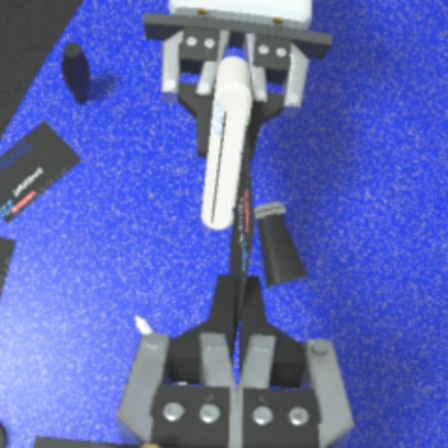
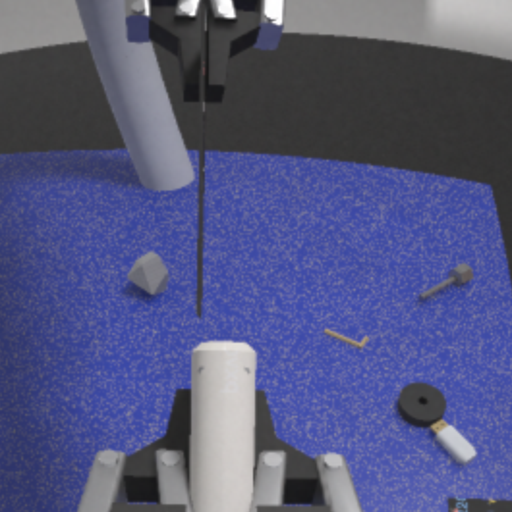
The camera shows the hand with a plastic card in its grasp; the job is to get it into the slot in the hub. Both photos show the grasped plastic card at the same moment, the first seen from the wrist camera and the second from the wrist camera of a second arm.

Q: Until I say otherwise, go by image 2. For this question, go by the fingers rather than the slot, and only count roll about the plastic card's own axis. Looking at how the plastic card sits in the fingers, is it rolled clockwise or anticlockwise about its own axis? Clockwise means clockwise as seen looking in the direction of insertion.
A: clockwise

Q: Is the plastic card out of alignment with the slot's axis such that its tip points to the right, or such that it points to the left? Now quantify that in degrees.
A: left, 1°

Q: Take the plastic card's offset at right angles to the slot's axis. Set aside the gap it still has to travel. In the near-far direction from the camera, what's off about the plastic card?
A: It's too far from the camera.

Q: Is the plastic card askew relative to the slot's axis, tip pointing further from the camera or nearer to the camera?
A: further

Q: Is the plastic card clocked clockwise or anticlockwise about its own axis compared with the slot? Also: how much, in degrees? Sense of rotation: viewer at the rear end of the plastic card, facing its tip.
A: 0°
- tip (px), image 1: [238, 187]
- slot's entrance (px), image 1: [218, 170]
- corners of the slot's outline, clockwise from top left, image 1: [223, 113], [226, 113], [213, 222], [210, 221]
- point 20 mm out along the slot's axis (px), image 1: [216, 194]
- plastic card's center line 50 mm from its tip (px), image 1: [238, 249]
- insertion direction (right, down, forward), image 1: [0.05, -0.66, 0.75]
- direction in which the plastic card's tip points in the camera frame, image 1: [0.05, -0.58, 0.81]
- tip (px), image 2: [199, 317]
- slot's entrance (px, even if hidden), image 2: [229, 351]
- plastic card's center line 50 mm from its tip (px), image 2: [202, 151]
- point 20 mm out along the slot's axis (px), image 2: [229, 282]
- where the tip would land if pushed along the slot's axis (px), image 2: [199, 351]
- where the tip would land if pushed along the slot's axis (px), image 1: [238, 176]

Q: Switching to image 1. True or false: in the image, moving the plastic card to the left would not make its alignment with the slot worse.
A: True

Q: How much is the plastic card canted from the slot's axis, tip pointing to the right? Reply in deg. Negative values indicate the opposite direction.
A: 0
